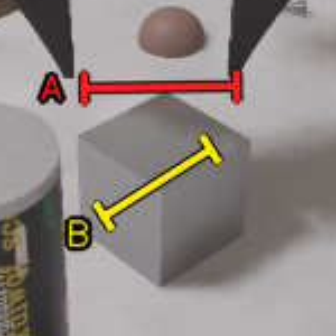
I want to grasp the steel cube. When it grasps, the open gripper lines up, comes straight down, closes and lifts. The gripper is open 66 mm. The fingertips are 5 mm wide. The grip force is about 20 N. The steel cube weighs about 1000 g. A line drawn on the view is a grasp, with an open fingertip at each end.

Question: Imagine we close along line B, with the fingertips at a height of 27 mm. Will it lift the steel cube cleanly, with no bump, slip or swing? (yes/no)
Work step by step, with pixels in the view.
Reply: Open fingertips: (104, 216) and (210, 149)
Way in: clear.
The fingers overlap it by 24 mm from their tips.
Width at the pads: 51 mm
Once gripped, the pads press on it head-on.
Weight: about 1000 g
Center of mass: (162, 186), 2 mm horizontally from the middle of where it's gripped
The pads can hold that.
Answer: yes
